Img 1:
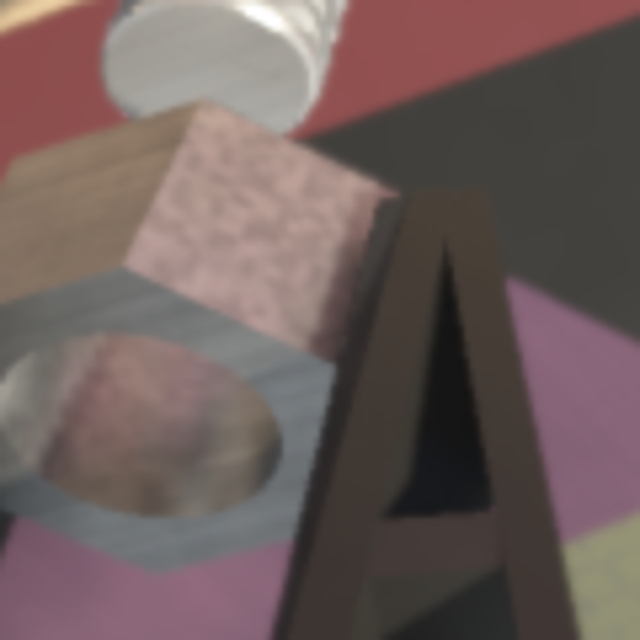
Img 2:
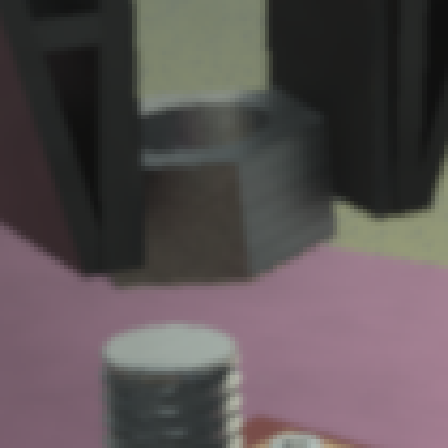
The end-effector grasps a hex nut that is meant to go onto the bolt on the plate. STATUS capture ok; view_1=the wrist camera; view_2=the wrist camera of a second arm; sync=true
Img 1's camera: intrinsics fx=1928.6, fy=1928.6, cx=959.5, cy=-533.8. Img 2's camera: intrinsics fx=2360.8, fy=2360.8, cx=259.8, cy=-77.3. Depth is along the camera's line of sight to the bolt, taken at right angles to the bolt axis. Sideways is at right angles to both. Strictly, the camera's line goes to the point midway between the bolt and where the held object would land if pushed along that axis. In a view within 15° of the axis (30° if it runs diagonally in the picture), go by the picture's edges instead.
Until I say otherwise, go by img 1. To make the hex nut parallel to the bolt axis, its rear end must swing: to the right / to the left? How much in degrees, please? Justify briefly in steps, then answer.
Leading end at (218, 249)
10 mm back along its center line: (125, 464)
If it were straight, that would be at (148, 464)
The difference has a component of 22.1 px to the left
At about 27.17 px/mm, that's 22.1 / 27.17 = 0.8 mm
Its rear end leans asin(0.8 / 10) = 5° that way, so its leading end points to the right
Answer: right, 5°
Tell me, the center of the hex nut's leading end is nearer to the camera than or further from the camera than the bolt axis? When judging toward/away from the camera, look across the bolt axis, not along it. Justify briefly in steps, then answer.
Img 1: leading end at (218, 249), bolt at (208, 79)
Img 2: leading end at (205, 244), bolt at (168, 347)
Let g be the gap along the axis, d the offset away from img 1's camera, and s the offset to the right in img 1
s ≈ 2.8 mm
In img 1 it looks 6.4 mm out along the axis: 0.73 g + 0.68 d - 0.01 s = 6.4
In img 2 it looks 6.8 mm out along the axis: 0.94 g - 0.34 d + 0.01 s = 6.8
Solving: g = 7.7 mm, d = 1.2 mm
Answer: further
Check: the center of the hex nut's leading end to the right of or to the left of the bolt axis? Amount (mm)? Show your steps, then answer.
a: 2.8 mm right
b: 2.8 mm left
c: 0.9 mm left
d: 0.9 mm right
Leading end at (218, 249), bolt at (208, 79)
Gap along the axis ≈ 7.7 mm
Pushed straight on, it lands at (263, 113)
Its miss has a component of 63.6 px to the right
Scale that way ≈ 22.51 px/mm
Offset = 63.6 / 22.51 = 2.8 mm
Answer: a
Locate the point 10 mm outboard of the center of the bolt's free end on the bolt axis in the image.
(141, 260)
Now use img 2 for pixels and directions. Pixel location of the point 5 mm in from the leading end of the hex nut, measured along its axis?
(197, 175)
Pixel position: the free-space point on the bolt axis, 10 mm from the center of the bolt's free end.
(162, 208)
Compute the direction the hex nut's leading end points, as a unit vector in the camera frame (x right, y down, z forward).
[0.11, 0.97, 0.21]
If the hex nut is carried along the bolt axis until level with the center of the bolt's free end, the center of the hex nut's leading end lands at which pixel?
(210, 351)
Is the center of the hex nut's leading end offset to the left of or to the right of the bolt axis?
right
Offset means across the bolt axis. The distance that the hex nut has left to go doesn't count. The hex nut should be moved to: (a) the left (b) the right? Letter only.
a
